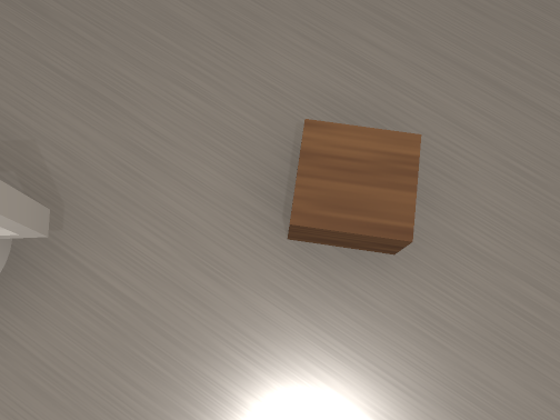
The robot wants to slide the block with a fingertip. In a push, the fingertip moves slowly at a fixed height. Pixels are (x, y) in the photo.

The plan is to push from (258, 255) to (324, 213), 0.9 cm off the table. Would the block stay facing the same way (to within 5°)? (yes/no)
yes
